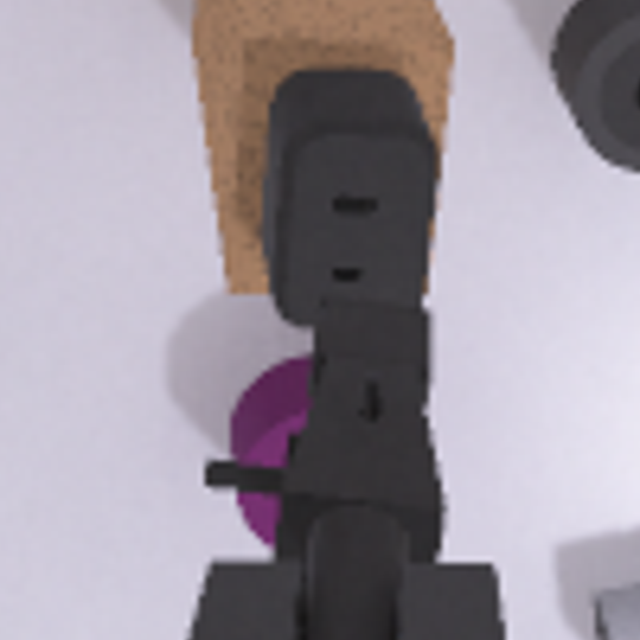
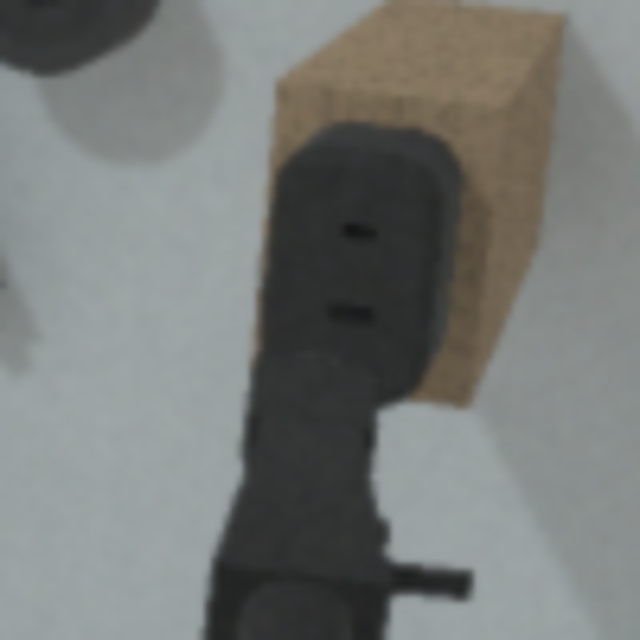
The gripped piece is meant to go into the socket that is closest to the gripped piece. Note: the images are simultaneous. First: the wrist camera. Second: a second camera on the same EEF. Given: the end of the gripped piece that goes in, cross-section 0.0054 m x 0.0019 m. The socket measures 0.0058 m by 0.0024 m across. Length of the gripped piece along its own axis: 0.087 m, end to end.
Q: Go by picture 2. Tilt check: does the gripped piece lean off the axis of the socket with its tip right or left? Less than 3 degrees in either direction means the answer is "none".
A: Left
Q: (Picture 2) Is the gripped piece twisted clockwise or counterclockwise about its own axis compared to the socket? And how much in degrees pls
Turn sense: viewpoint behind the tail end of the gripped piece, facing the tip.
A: Hard to tell from this view: somewhere between 12.0 degrees clockwise and 21.0 degrees counterclockwise. A closer look or another angle would help.
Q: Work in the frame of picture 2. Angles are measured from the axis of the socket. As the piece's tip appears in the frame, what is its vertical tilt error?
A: Tip tilted up
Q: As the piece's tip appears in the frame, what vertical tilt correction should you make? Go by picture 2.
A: Tip tilted down
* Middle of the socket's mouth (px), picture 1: (353, 205)
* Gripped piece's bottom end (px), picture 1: (375, 306)
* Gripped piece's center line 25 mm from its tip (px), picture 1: (368, 398)
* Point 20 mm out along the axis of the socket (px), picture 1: (375, 281)
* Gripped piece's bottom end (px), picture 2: (315, 362)
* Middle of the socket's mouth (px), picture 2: (350, 315)
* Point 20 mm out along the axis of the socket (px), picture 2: (317, 362)
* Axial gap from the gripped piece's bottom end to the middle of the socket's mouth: 24 mm
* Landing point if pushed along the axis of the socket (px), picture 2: (354, 305)
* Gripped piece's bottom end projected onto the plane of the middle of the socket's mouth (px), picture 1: (349, 213)
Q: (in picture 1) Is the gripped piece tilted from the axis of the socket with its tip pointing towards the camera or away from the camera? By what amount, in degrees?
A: 8.5 degrees away
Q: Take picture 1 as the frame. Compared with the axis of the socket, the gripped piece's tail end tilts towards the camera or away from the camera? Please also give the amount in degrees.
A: 8.5 degrees towards
